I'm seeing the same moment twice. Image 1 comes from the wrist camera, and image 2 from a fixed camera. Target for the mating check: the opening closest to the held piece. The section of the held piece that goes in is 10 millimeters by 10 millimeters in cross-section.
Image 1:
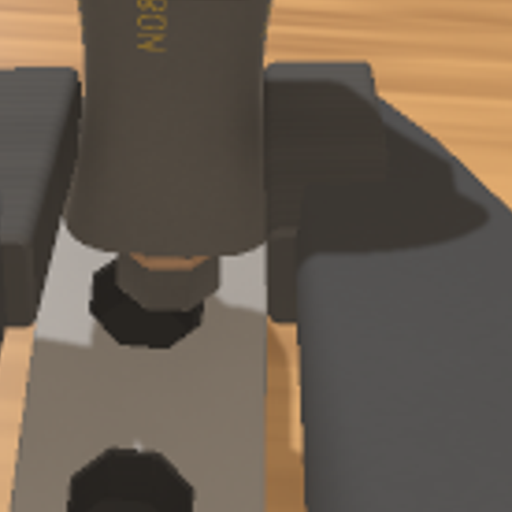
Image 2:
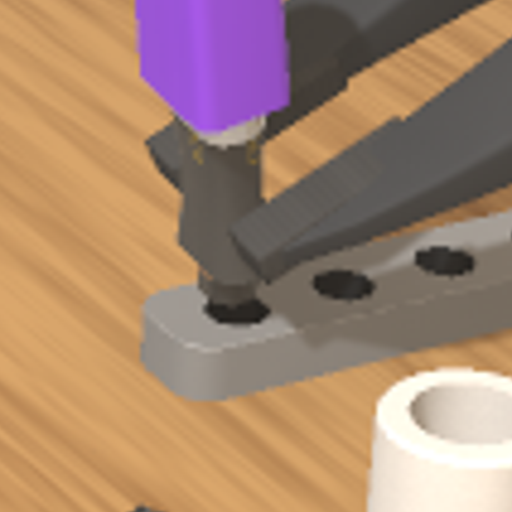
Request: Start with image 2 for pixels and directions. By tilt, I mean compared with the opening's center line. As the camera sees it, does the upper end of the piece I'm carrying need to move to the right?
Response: Yes
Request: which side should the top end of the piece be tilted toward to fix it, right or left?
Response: right
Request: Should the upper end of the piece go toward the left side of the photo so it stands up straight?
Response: No
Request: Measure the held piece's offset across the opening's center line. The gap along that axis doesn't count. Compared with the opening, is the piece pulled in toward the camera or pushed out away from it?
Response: Pushed out
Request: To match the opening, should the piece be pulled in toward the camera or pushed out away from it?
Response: Pulled in
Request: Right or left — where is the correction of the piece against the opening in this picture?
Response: Right
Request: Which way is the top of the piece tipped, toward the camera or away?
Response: toward
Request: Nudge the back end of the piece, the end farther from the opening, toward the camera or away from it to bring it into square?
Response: Away from it
